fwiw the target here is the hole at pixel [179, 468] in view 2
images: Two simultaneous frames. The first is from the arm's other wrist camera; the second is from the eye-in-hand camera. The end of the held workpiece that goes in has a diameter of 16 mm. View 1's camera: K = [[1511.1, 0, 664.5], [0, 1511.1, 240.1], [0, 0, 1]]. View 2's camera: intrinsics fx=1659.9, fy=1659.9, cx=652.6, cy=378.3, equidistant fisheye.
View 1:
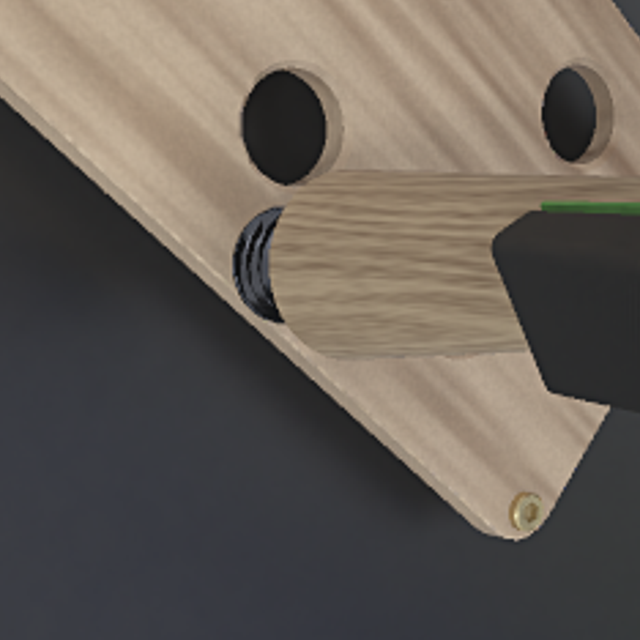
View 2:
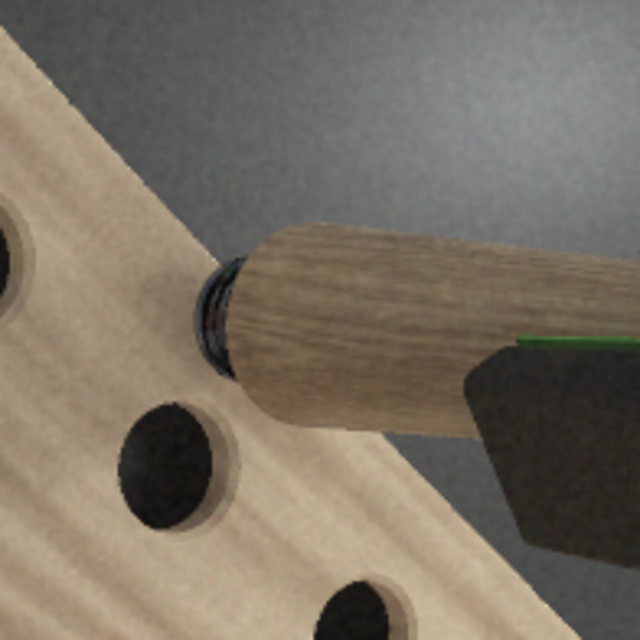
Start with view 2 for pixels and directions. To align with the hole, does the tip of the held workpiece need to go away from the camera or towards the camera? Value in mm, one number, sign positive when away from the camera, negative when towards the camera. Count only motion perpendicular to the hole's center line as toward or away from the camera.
-4.8

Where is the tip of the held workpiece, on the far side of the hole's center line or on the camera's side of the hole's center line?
Far side

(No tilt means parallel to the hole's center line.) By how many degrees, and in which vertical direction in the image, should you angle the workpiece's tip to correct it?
3° down

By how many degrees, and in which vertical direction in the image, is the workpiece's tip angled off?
3° up
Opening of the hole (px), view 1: [298, 127]
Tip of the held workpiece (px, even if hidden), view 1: [280, 265]
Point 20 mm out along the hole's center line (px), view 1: [386, 123]
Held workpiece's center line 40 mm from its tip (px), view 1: [481, 263]
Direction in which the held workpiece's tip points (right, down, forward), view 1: [-0.75, 0.02, 0.67]
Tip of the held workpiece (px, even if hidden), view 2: [245, 318]
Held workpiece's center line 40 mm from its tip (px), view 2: [444, 337]
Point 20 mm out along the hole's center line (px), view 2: [267, 481]
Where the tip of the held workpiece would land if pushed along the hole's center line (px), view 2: [221, 318]
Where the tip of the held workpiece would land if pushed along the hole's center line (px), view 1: [257, 263]

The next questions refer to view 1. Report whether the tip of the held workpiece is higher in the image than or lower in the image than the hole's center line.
Lower

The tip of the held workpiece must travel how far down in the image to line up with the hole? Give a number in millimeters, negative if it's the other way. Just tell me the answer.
-18.7
